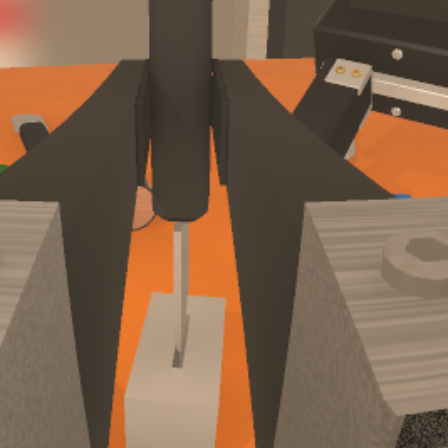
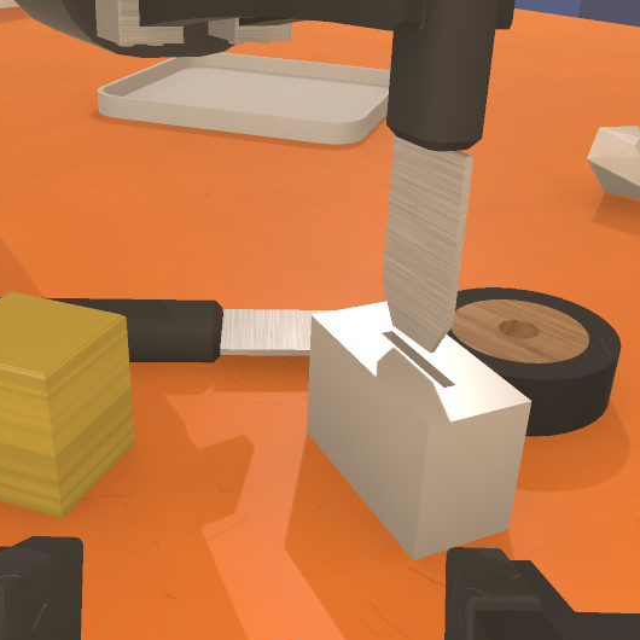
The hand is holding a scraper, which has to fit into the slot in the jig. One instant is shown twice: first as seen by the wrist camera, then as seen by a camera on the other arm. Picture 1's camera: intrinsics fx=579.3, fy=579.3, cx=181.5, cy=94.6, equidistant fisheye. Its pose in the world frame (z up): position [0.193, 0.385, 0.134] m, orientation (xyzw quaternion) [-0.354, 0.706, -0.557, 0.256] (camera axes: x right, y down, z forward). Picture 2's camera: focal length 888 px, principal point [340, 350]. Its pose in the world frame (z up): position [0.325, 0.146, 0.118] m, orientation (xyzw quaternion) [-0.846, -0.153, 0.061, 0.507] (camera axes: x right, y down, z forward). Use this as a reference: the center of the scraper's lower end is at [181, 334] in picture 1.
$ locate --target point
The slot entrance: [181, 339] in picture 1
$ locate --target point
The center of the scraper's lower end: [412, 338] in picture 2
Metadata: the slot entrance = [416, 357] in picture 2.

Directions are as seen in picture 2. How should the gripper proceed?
Swing the scraper's upper end 3 degrees toward the viewer, pivoting on its lower end. Move the scraper 0.001 m to the right and 0.002 m toward the viewer. Then slide it straight in.
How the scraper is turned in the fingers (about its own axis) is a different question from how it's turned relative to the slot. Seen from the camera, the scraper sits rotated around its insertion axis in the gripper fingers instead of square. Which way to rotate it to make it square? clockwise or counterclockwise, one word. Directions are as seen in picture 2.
counterclockwise
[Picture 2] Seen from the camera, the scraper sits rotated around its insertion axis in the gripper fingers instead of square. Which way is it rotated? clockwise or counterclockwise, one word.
clockwise
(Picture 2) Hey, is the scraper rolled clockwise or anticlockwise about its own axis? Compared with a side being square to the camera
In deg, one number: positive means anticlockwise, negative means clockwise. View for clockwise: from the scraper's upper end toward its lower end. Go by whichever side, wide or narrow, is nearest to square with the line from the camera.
+35
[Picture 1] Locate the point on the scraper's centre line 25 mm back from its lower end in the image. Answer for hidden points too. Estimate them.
[181, 259]
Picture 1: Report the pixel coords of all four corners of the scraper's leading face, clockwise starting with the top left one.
[182, 318], [185, 318], [181, 351], [177, 351]
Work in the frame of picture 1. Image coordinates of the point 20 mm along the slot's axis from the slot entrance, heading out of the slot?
[184, 280]
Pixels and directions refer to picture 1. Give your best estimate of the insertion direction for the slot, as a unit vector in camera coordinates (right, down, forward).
[-0.03, 0.97, 0.25]
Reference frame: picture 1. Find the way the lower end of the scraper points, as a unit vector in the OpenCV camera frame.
[0.00, 0.96, 0.29]
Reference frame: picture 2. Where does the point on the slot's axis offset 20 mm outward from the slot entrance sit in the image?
[426, 267]
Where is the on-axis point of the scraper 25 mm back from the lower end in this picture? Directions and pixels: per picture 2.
[424, 220]
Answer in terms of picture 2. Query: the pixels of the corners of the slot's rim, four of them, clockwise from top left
[380, 332], [392, 330], [456, 385], [444, 388]
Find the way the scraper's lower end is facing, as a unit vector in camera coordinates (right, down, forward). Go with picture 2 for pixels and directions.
[-0.06, 0.90, 0.43]
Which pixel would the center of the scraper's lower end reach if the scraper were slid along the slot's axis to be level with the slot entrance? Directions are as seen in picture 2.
[411, 353]
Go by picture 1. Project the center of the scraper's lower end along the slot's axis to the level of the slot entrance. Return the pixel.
[181, 344]
